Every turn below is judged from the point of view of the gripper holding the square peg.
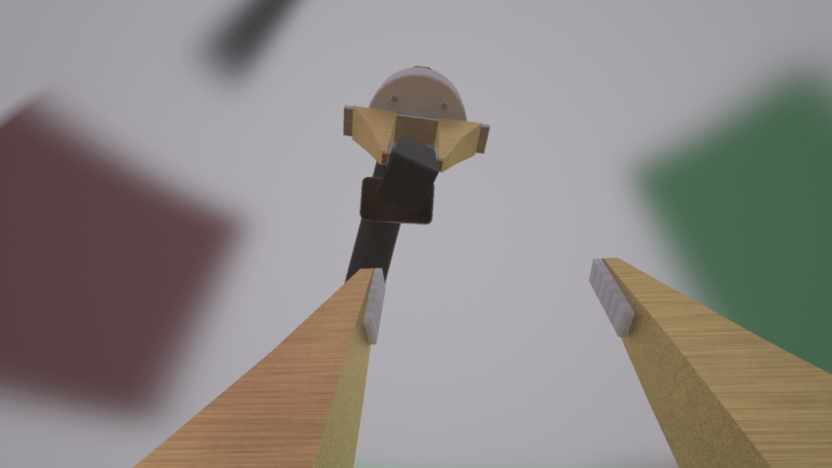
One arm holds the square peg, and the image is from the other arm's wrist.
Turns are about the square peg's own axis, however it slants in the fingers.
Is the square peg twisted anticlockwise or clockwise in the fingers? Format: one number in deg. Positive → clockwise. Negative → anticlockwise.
-18
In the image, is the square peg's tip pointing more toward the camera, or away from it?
toward
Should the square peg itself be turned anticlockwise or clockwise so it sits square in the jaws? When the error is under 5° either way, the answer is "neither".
clockwise
